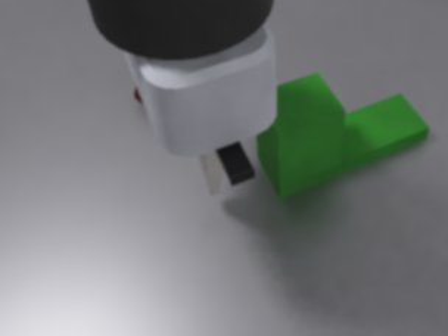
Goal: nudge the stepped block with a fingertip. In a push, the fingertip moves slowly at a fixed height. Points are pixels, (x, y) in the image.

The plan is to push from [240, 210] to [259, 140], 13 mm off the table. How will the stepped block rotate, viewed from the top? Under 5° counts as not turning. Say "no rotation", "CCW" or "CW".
CW
